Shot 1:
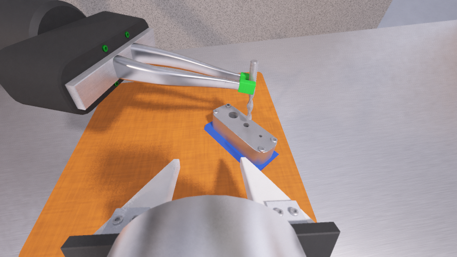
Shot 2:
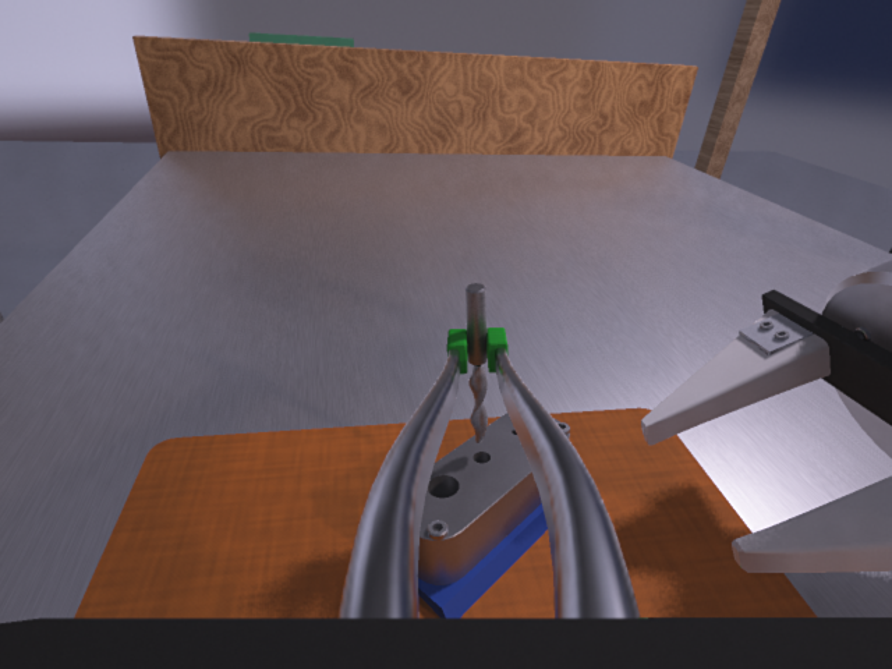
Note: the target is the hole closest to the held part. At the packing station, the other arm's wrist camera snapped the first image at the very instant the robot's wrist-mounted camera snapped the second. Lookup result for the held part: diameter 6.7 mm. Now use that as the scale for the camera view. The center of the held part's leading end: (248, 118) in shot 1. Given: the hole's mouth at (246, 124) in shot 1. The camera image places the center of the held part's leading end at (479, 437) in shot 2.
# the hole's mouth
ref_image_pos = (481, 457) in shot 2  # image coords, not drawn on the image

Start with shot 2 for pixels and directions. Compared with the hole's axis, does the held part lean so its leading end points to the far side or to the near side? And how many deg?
Far side, 5.1°

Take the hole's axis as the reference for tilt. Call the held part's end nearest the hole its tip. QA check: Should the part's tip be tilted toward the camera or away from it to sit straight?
The tip should be tilted 5.1° toward the camera.
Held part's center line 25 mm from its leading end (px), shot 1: (250, 99)
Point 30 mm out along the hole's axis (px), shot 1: (251, 102)
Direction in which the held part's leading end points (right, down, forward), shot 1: [0.01, 0.71, 0.70]
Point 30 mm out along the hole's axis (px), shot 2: (480, 391)
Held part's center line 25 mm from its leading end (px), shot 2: (478, 384)
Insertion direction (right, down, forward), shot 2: [0.05, 0.90, 0.43]
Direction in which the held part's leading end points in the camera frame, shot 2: [0.05, 0.86, 0.51]
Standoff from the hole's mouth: 9 mm
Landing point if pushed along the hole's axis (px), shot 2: (479, 455)
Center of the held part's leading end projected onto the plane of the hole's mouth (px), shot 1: (247, 124)

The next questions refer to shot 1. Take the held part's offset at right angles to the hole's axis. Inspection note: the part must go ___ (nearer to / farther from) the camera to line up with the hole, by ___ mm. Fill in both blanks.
Nearer to, 1 mm

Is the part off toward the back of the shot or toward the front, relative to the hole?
Toward the back
